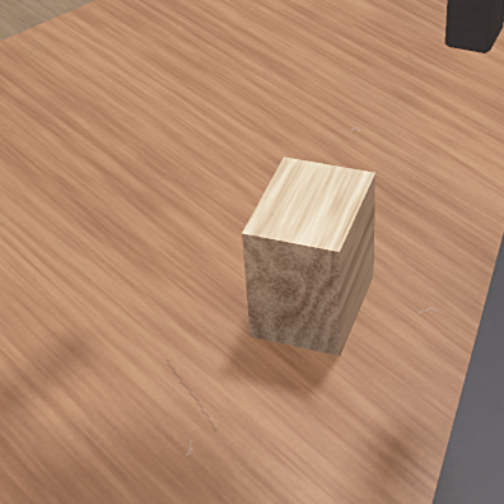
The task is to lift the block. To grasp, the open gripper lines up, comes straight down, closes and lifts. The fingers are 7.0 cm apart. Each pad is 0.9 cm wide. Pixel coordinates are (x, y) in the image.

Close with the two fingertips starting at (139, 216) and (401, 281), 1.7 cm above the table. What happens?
It's held firmly, and lifts cleanly.
